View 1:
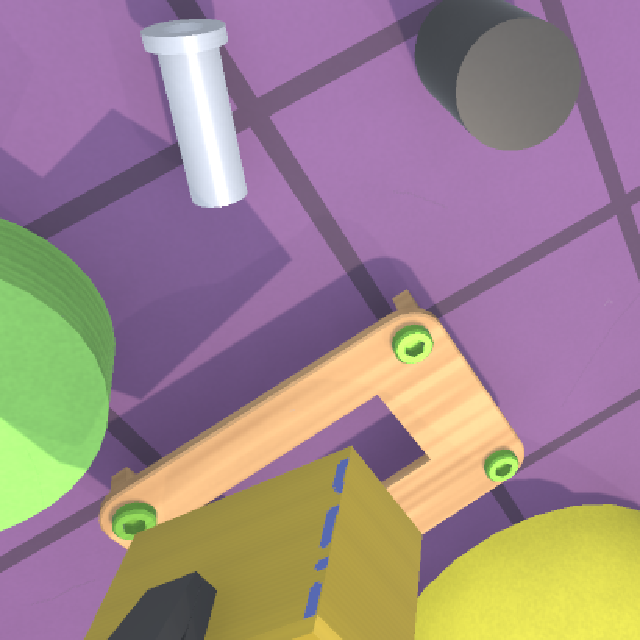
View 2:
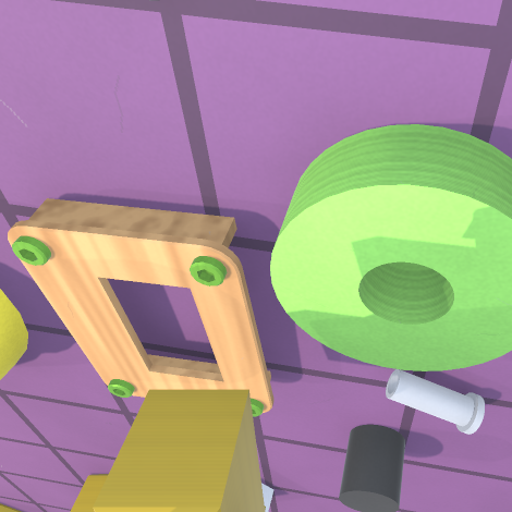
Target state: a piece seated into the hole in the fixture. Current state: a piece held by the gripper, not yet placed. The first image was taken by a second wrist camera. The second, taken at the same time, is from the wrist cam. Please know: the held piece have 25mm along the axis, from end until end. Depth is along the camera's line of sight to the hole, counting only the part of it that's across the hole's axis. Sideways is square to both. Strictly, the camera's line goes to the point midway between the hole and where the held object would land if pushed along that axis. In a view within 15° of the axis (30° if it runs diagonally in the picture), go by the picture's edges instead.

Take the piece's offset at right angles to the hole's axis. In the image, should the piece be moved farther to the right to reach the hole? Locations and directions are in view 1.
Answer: Yes
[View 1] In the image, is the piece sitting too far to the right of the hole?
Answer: No
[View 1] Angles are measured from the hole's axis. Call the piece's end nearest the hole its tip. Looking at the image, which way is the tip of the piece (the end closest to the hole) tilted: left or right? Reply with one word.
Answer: right
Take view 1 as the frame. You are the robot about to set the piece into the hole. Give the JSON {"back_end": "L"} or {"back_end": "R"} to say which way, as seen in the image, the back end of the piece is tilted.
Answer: {"back_end": "L"}
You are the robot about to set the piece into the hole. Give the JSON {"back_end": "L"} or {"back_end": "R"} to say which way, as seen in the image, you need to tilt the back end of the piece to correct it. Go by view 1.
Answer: {"back_end": "R"}
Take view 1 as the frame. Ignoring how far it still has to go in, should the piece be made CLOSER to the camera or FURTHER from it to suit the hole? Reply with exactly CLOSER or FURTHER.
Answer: FURTHER
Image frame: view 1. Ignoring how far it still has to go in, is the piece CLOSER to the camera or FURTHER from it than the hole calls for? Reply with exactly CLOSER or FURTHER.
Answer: CLOSER
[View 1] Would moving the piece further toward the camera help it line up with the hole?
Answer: No
